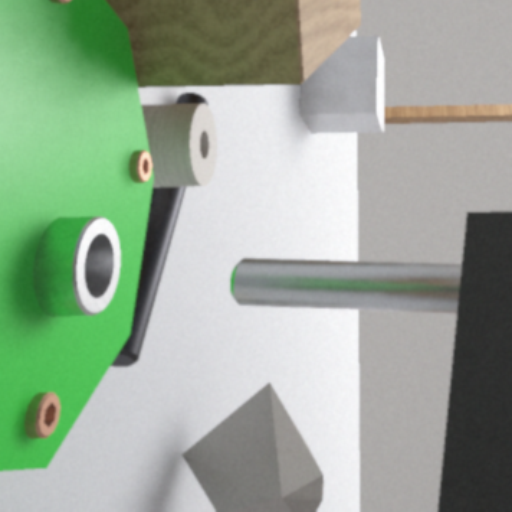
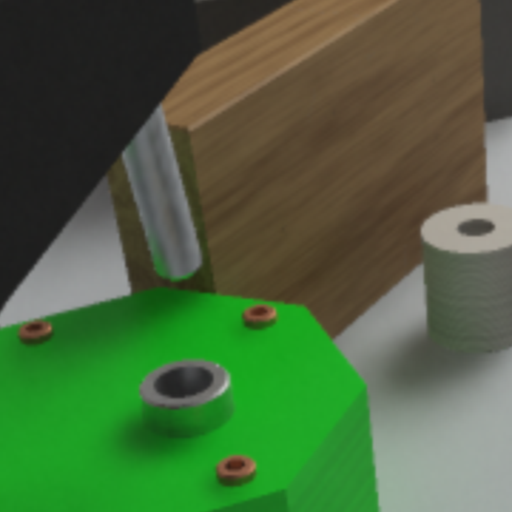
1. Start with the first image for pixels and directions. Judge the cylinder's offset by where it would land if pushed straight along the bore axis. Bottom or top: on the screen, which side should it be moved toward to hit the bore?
top
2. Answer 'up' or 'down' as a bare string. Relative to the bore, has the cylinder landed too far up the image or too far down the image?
down
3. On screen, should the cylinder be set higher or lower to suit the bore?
higher
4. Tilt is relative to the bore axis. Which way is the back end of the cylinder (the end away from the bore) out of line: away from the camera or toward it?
Toward it
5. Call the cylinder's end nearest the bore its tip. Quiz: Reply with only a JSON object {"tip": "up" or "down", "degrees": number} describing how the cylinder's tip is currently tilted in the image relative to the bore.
{"tip": "up", "degrees": 2.9}
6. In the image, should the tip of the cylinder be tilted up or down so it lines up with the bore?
down
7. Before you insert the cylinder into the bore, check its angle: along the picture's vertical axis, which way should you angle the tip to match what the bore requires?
Down
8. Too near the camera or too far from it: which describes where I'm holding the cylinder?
Too far from it.
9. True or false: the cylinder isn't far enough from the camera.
False
